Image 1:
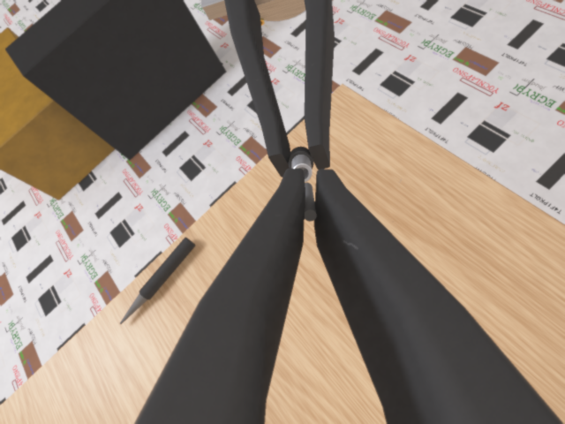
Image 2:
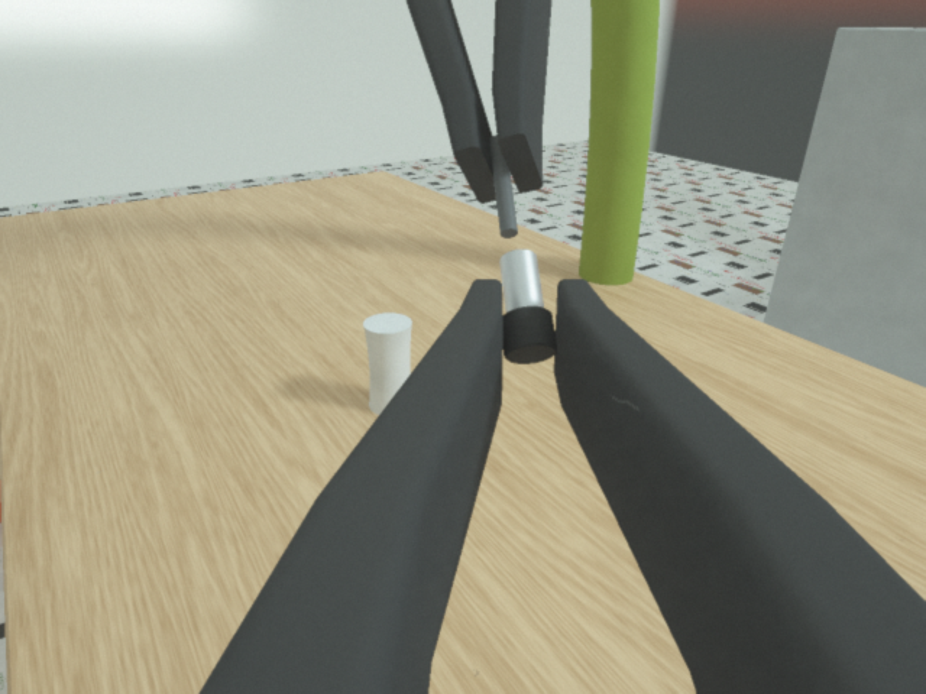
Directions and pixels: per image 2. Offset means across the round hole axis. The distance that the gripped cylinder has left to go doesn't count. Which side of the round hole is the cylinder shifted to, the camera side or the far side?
The far side, 3.2 mm.
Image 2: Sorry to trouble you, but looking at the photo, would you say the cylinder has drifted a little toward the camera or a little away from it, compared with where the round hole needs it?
away
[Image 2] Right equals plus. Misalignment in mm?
-1.3 mm
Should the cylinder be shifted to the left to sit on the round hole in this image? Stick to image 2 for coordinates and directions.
No
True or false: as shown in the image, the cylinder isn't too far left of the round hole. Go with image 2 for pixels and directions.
False
